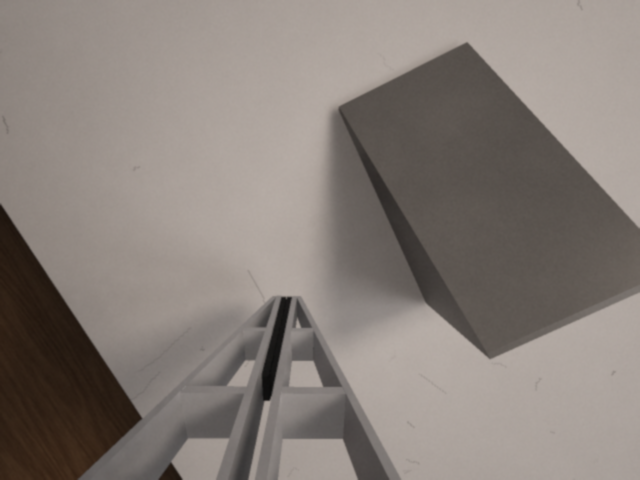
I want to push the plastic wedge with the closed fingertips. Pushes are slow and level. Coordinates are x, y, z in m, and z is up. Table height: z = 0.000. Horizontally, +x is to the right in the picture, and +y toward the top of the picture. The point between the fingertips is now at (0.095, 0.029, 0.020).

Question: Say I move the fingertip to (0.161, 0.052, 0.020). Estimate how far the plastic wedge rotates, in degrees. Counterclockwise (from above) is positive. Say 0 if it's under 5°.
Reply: 21
